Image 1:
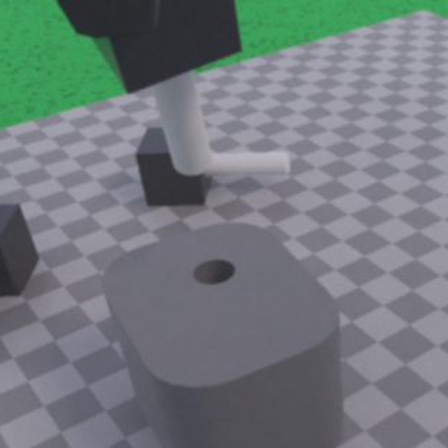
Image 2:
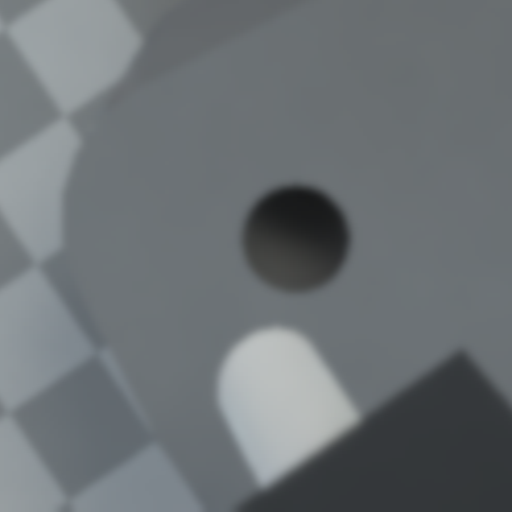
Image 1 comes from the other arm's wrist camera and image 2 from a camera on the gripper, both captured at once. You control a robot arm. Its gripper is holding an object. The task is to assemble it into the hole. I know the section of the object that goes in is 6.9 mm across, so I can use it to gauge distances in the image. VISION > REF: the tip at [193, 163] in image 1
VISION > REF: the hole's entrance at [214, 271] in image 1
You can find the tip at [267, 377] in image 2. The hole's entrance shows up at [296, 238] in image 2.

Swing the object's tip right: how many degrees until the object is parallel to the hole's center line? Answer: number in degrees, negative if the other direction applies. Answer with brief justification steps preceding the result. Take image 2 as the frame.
Tip at [267, 377]
10 mm back along its center line: [307, 445]
If it were straight, that would be at [251, 450]
The difference has a component of 53.4 px right
At about 16.37 px/mm, that's 53.4 / 16.37 = 3.3 mm
Its rear end leans asin(3.3 / 10) = 19° that way, so its tip points left
=> 19
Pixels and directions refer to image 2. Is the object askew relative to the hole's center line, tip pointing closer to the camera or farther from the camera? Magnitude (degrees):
5° farther
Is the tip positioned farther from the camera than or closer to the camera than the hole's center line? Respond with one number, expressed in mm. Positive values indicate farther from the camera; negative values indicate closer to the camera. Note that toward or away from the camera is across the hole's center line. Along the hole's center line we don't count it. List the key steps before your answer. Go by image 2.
Image 2: tip at [267, 377], hole at [296, 238]
Image 1: tip at [193, 163], hole at [214, 271]
Let g be the gap along the axis, d the offset away from image 2's camera, and s the offset to the right in image 2
s ≈ 0.0 mm
In image 2 it looks 8.8 mm out along the axis: 0.36 g + 0.93 d = 8.8
In image 1 it looks 19.8 mm out along the axis: 0.82 g + 0.22 d - 0.53 s = 19.8
Solving: g = 24.1 mm, d = 0.1 mm
=> 0.1
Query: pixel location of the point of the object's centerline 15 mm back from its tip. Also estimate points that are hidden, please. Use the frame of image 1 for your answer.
[177, 99]
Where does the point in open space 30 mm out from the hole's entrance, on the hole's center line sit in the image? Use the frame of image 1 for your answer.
[189, 133]
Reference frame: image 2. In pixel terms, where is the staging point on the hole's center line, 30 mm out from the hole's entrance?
[258, 416]
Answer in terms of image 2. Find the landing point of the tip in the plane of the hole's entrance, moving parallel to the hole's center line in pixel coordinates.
[296, 241]
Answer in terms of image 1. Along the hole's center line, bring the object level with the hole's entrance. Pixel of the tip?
[213, 271]
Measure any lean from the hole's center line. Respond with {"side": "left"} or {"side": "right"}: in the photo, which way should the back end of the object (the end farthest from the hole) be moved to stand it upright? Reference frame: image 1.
{"side": "right"}
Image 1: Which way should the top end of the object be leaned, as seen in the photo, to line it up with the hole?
Right
